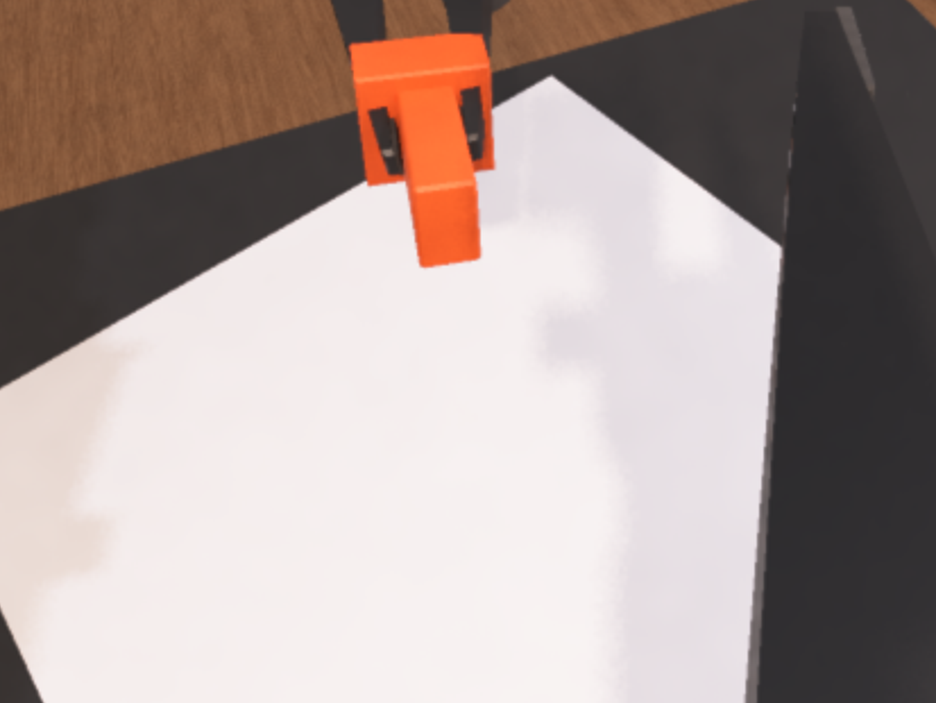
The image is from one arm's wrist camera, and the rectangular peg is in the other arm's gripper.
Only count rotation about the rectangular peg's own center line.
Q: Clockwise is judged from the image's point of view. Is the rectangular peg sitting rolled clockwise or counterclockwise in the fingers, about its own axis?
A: clockwise

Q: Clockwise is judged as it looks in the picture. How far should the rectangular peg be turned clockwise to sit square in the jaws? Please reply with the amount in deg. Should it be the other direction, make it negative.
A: -6

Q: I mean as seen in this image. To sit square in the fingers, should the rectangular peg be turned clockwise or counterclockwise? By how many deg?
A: counterclockwise, 6°
